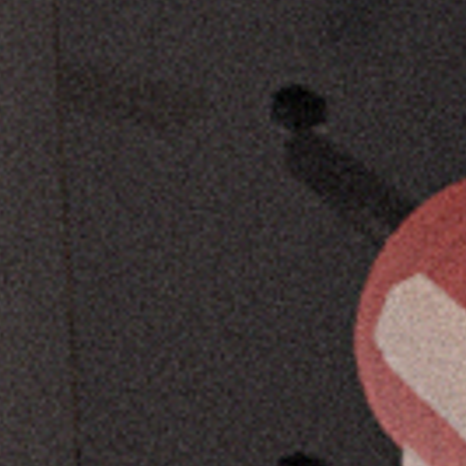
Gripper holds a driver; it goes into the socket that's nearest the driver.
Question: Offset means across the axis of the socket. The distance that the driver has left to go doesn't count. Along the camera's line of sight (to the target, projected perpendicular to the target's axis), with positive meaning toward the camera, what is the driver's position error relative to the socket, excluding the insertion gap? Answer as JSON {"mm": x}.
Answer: {"mm": 1.9}
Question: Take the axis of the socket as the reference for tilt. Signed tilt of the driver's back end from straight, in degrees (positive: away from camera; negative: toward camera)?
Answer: -24°
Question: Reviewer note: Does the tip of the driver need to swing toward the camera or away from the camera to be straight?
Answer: The tip needs to swing 24° toward the camera.
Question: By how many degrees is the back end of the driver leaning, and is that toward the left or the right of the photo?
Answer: 15°, toward the right.
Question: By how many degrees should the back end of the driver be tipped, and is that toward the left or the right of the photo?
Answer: 15°, toward the left.
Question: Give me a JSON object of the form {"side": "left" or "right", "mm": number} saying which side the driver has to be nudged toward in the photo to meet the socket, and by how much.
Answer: {"side": "left", "mm": 1.3}
